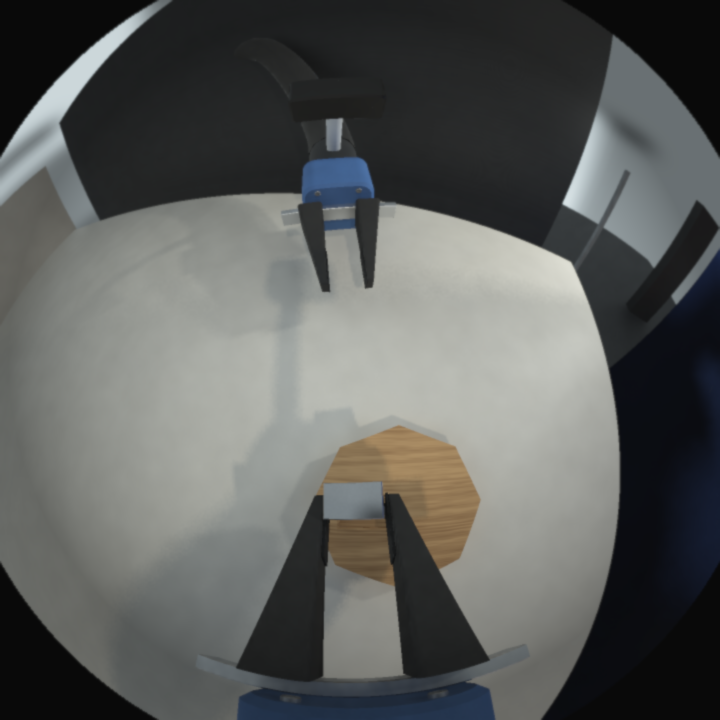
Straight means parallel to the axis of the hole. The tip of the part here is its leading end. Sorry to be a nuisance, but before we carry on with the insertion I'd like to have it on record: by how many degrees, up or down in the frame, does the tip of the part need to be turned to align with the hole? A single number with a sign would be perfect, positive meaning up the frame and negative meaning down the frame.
+5°
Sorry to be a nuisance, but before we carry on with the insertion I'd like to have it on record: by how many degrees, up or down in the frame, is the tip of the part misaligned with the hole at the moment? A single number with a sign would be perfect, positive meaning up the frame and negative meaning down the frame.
-5°
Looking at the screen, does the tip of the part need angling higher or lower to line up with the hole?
Higher
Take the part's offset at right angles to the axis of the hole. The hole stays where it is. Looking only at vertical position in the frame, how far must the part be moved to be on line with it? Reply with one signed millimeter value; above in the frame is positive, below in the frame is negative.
-5 mm
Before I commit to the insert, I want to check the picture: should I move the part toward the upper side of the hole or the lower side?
Move it toward the lower side in the picture.
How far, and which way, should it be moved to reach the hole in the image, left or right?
3 mm right
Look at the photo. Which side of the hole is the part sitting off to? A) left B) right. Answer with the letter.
A
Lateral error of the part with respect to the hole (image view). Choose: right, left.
Left
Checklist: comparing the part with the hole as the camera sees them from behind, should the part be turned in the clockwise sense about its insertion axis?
Yes
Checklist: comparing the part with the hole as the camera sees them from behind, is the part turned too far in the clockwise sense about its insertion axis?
No
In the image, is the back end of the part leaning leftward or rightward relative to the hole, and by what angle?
Leftward, 7°
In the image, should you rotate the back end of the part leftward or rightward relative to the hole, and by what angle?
Rightward, 7°
